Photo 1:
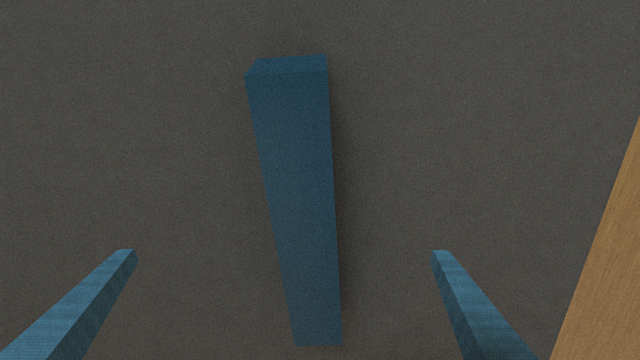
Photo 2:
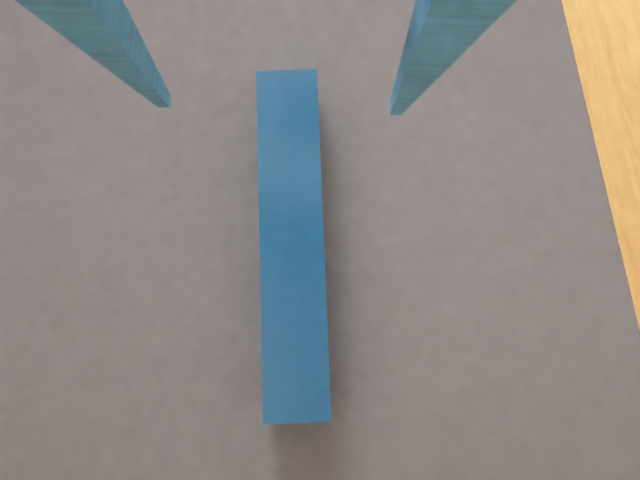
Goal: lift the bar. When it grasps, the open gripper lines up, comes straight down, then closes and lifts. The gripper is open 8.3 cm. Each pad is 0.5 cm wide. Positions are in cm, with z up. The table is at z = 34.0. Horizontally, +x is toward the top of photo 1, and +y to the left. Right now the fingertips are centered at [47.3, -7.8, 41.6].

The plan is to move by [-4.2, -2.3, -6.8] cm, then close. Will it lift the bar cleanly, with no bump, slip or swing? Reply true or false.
true
